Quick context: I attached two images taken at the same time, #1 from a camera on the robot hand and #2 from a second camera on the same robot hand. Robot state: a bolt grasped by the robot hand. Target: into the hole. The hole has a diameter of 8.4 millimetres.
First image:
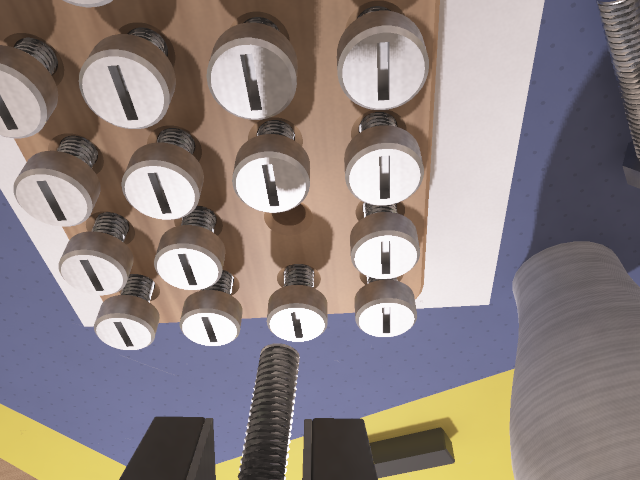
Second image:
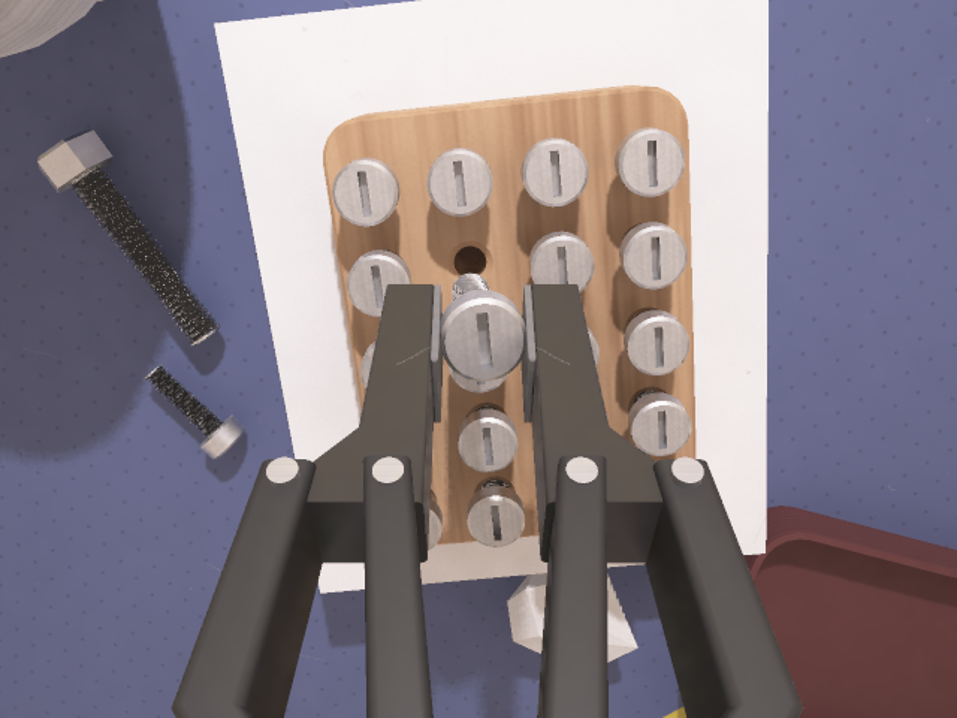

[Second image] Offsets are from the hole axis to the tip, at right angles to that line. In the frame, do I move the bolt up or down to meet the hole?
down
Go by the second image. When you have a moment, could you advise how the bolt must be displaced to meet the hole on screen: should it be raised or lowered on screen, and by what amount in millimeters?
Lowered, 2.4 mm
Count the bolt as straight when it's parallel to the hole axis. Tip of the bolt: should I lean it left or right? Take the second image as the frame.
Right.
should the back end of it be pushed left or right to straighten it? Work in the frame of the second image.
left
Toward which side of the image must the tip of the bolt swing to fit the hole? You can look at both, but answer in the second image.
Right
